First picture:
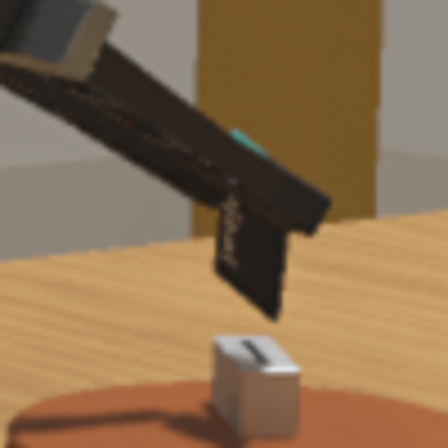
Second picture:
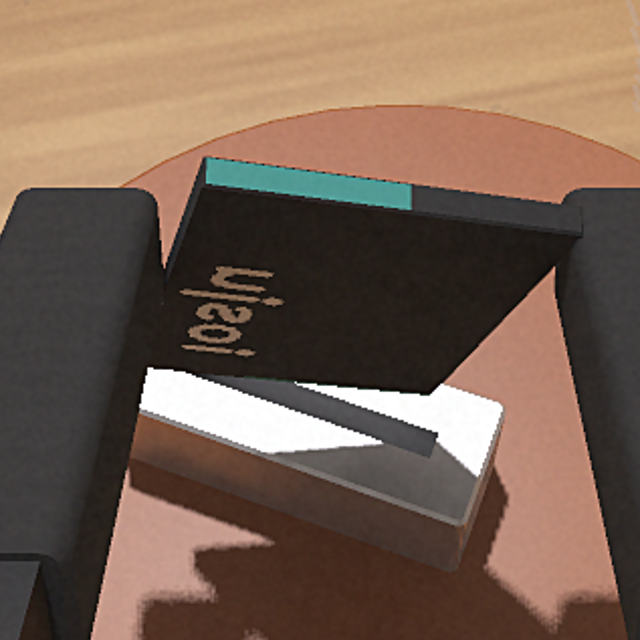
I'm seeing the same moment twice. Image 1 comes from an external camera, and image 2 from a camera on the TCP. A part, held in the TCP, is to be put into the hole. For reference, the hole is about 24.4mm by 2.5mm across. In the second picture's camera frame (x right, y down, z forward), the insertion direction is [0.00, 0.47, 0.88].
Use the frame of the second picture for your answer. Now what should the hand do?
Swing the part's back end 14 degrees left and 6 degrees away from the camera, pivoting on its bottom. Turn it 21 degrees clockwise, as seen from its back end. Move the part 1 mm right and 2 mm away from the camera. Then push it straight in.
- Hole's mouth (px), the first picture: (256, 352)
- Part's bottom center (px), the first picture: (245, 297)
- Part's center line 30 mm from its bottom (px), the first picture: (260, 162)
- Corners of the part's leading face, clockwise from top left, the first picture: (212, 273), (221, 271), (279, 321), (270, 322)
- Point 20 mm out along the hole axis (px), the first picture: (259, 256)
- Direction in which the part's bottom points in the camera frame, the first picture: [-0.07, 0.92, 0.39]
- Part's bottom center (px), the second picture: (286, 370)
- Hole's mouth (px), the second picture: (303, 400)
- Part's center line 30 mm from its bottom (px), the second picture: (390, 210)
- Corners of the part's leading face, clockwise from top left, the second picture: (137, 343), (429, 372), (429, 397), (135, 368)
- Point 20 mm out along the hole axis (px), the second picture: (294, 295)
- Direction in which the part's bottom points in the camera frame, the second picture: [-0.26, 0.38, 0.89]
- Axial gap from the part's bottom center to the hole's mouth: 12 mm
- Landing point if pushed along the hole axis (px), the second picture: (292, 425)
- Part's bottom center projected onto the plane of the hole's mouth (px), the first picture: (243, 352)
